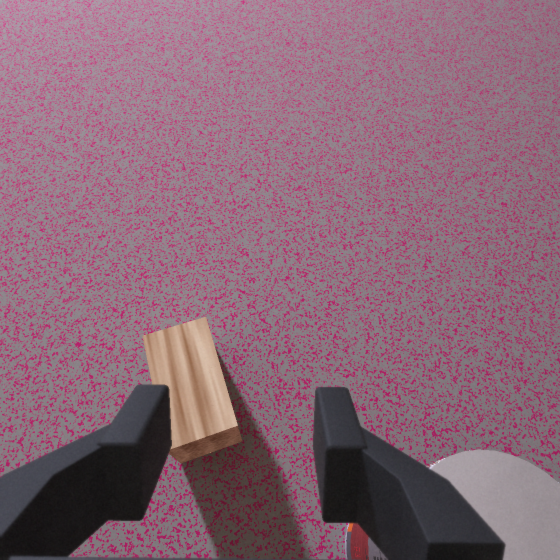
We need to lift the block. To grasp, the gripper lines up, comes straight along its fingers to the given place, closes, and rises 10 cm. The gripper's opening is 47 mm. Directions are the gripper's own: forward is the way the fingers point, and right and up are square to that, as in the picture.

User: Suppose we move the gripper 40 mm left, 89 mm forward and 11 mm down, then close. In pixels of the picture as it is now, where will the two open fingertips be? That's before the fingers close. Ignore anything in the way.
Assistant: (137, 342) and (224, 343)

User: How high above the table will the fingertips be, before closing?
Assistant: 67 mm

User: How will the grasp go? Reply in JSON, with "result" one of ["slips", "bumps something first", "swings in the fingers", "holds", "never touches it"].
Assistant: {"result": "never touches it"}

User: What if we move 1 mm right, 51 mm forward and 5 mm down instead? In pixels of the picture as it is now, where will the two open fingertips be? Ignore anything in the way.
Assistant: (201, 363) and (306, 364)

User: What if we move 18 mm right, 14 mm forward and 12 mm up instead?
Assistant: (230, 364) and (362, 366)
